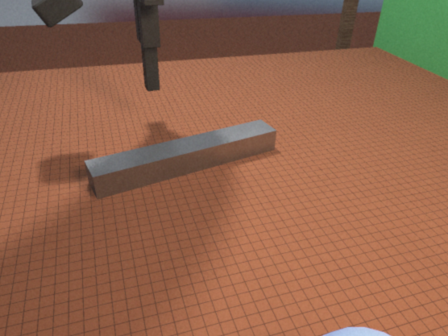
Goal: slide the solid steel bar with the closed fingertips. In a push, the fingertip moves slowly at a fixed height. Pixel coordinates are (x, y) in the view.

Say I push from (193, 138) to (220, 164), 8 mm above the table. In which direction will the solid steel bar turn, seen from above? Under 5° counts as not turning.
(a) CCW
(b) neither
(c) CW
c
